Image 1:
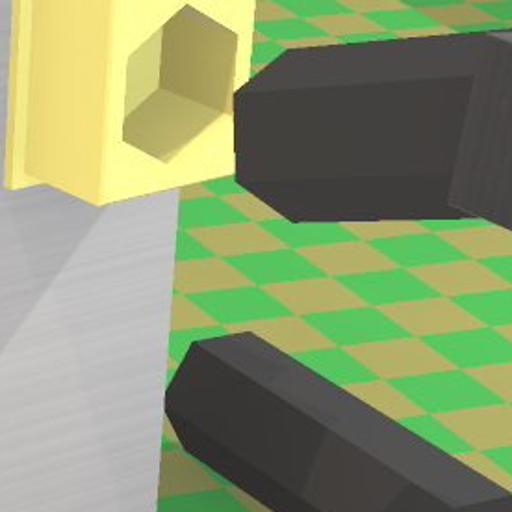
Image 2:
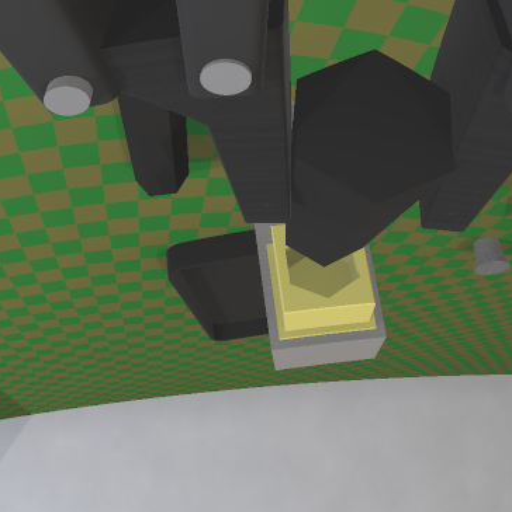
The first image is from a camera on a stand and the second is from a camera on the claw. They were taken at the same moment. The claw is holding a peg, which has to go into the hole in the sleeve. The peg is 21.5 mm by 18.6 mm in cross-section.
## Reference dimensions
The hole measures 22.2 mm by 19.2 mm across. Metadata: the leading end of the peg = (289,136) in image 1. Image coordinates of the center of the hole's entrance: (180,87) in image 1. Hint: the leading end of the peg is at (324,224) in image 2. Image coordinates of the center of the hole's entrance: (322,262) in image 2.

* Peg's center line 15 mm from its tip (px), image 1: (374,131)
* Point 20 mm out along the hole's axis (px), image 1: (287,129)
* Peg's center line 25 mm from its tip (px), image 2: (336,200)
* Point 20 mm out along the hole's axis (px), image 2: (325,228)
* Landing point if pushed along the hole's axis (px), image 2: (321,259)
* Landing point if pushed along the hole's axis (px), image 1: (180,93)
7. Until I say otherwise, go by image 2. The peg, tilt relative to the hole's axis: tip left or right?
Left
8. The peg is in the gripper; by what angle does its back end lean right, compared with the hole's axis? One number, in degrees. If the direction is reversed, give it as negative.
+4
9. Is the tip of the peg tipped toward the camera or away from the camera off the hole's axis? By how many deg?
18° away
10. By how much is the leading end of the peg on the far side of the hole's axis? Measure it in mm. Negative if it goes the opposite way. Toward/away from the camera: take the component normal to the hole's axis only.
+1
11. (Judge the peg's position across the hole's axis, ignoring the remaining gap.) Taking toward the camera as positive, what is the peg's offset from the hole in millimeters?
-1 mm
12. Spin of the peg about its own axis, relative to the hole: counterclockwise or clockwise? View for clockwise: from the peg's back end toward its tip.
Clockwise
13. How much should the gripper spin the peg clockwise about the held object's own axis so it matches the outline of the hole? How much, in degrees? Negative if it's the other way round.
-8
